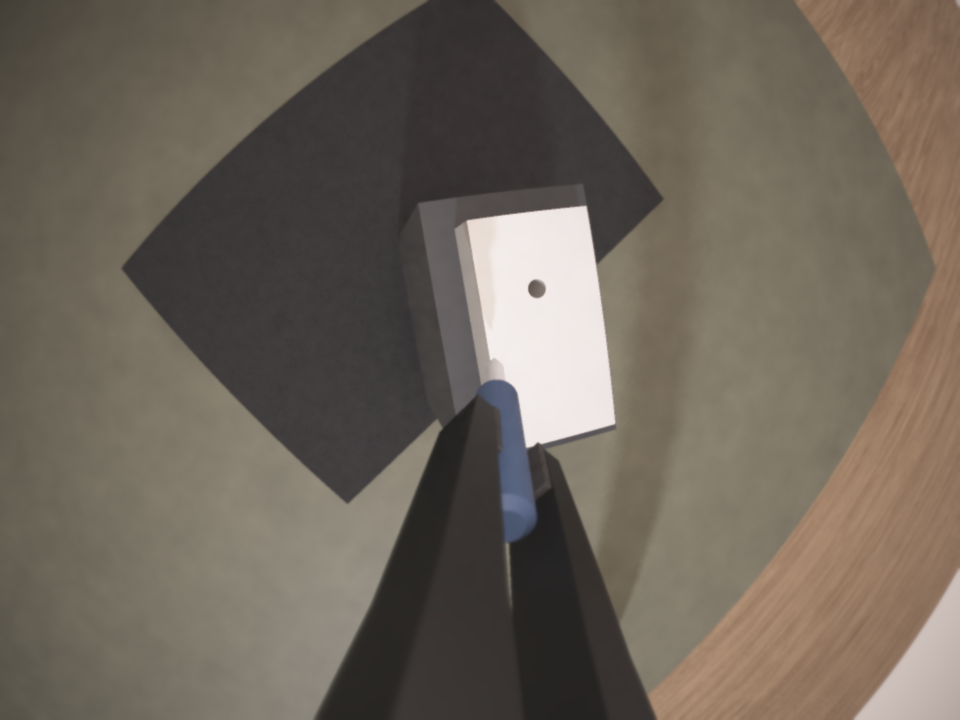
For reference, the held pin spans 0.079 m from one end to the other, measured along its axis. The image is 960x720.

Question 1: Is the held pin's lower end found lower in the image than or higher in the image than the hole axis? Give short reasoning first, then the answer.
Tip at x=494, y=358, hole at x=537, y=288
Gap along the axis ≈ 6.8 mm
Pushed straight in, it lands at x=488, y=356
Its miss has a component of 76.1 px toward the bottom of the picture
Scale that way ≈ 3.03 px/mm
Offset = 76.1 / 3.03 = 25.1 mm
Final answer: Lower

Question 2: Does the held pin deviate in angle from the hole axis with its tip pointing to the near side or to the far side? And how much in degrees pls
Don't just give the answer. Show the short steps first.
Tip at x=494, y=358
50 mm back along its center line: x=499, y=440
If it were straight, that would be at x=552, y=389
The difference has a component of 36.2 px to the near side
At about 4.26 px/mm, that's 36.2 / 4.26 = 8.5 mm
Its back end leans asin(8.5 / 50) = 10° that way, so its tip points to the far side
Final answer: 10° to the far side

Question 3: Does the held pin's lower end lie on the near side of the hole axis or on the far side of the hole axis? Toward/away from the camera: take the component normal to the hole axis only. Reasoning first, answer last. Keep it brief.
Tip at x=494, y=358, hole at x=537, y=288
Gap along the axis ≈ 6.8 mm
Pushed straight in, it lands at x=488, y=356
Its miss has a component of 33.2 px to the near side
Scale that way ≈ 2.9 px/mm
Offset = 33.2 / 2.9 = 11.4 mm
Final answer: Near side

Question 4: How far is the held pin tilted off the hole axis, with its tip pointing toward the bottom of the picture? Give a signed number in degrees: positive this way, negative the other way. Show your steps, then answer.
Tip at x=494, y=358
50 mm back along its center line: x=499, y=440
If it were straight, that would be at x=552, y=389
The difference has a component of 61.0 px toward the bottom of the picture
At about 4.48 px/mm, that's 61.0 / 4.48 = 13.6 mm
Its back end leans asin(13.6 / 50) = 16° that way, so its tip points toward the top of the picture
Final answer: -16

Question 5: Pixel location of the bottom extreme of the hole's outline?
x=535, y=298

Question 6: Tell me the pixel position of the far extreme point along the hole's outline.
x=545, y=290

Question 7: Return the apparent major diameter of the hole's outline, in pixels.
20

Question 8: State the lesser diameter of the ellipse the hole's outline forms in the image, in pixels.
18

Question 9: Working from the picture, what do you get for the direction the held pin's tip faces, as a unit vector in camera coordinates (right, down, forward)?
[0.00, -0.36, 0.93]

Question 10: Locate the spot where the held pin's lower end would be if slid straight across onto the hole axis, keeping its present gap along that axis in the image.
x=544, y=288
